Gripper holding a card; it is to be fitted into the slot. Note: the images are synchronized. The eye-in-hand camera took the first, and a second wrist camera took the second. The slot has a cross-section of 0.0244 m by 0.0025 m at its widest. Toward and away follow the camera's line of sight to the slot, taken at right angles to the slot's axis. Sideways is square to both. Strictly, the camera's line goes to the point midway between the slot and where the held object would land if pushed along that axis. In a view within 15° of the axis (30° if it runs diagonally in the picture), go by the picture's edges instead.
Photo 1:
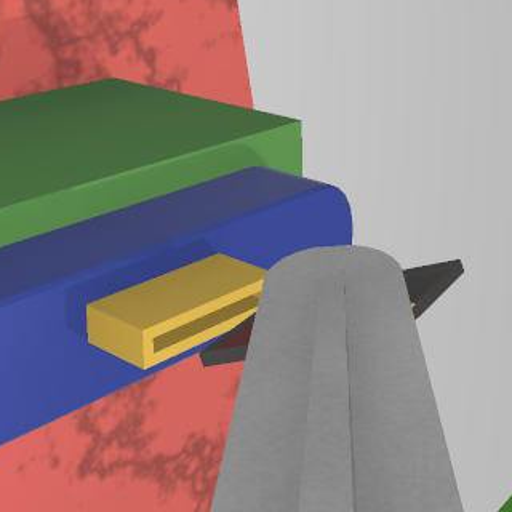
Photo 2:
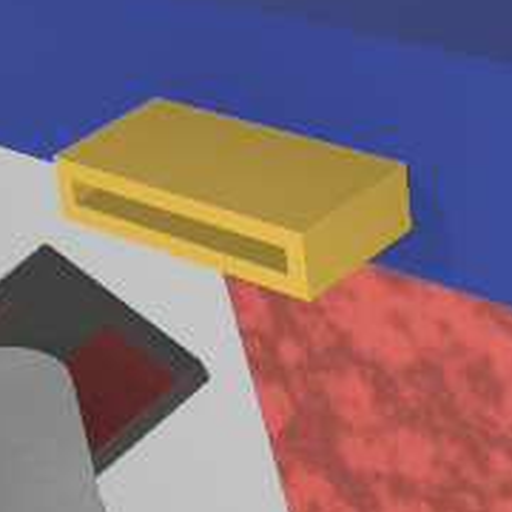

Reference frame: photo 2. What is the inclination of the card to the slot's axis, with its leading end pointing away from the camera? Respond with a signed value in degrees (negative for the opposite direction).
-24
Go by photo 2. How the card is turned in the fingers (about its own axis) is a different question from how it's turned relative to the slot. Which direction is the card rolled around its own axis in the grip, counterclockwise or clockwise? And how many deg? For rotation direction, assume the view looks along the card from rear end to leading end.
Clockwise, 8 degrees
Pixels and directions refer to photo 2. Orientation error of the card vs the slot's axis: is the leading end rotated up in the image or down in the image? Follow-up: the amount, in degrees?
Up, 7 degrees
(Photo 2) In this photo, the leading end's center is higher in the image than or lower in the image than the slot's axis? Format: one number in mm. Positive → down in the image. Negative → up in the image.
+3.3
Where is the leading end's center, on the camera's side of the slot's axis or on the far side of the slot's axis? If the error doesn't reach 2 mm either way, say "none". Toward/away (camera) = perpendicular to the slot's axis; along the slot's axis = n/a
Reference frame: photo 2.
none
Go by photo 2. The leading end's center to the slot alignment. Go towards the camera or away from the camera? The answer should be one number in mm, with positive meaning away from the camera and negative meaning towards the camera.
+0.6
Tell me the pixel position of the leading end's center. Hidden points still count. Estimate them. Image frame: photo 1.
(243, 327)
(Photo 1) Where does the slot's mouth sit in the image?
(213, 318)
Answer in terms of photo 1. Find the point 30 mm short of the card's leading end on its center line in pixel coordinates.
(420, 296)
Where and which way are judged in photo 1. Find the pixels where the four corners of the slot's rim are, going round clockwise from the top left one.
(152, 338), (267, 287), (268, 301), (153, 353)
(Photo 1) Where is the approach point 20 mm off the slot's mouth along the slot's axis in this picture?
(307, 358)
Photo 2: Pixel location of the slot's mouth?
(174, 224)
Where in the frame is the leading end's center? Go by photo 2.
(124, 305)
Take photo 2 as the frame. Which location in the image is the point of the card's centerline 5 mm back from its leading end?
(77, 344)
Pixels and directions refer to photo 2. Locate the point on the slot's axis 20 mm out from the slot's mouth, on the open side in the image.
(6, 331)
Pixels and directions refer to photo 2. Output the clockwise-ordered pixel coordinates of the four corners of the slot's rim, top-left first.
(70, 179), (285, 248), (288, 275), (74, 203)
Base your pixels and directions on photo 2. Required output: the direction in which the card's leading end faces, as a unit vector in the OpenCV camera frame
[0.77, -0.59, 0.23]
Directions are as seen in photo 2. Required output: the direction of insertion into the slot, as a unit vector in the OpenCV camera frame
[0.73, -0.35, 0.58]
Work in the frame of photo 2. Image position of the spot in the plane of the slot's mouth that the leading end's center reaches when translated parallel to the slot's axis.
(199, 255)
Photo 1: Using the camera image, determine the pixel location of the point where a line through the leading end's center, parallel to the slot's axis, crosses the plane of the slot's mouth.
(201, 310)
